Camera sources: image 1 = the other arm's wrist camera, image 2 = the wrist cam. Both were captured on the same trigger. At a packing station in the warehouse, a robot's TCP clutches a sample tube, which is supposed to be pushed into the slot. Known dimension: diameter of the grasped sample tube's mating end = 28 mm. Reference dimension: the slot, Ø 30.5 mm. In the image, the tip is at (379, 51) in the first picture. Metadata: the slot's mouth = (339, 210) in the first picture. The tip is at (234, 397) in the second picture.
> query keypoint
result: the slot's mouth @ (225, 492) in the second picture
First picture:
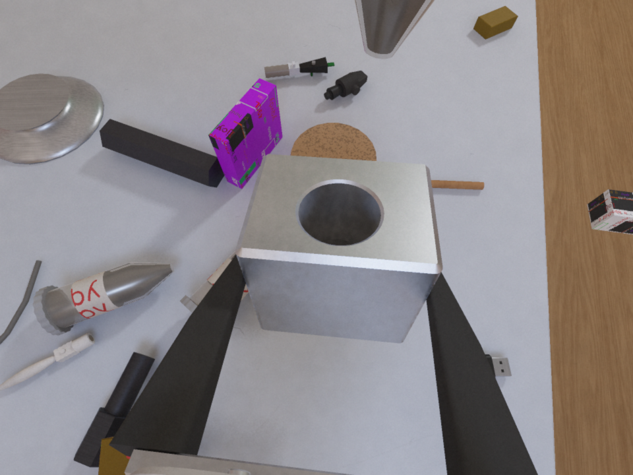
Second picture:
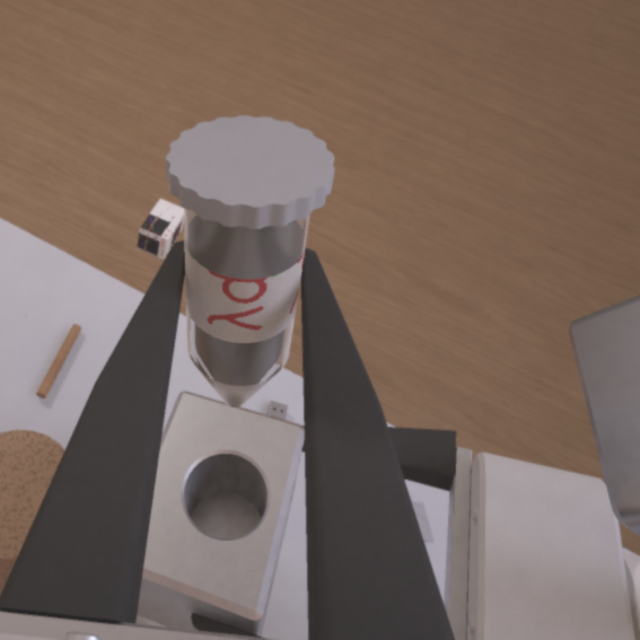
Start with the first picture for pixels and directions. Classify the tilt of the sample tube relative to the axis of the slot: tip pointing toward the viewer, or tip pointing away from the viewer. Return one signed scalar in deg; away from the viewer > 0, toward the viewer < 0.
0
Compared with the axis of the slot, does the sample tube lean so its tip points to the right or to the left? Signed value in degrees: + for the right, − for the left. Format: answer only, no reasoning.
-5
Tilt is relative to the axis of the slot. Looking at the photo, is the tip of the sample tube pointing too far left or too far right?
It's pointing too far left.
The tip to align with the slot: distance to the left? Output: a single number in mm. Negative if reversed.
6.4
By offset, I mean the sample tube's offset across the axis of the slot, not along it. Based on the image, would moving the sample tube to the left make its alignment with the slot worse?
No
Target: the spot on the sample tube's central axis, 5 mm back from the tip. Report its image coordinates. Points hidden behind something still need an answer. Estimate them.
(384, 28)
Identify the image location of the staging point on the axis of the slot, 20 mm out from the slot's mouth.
(342, 168)
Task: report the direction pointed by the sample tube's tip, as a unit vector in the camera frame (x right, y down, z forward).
[-0.09, 0.59, 0.80]
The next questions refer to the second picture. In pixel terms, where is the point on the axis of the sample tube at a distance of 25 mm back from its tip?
(238, 343)
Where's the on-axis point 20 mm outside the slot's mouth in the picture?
(225, 469)
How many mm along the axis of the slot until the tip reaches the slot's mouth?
57.4 mm
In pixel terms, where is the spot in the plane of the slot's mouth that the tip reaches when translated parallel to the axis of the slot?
(233, 477)
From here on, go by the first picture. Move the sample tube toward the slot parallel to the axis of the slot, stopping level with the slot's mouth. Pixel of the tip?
(356, 213)
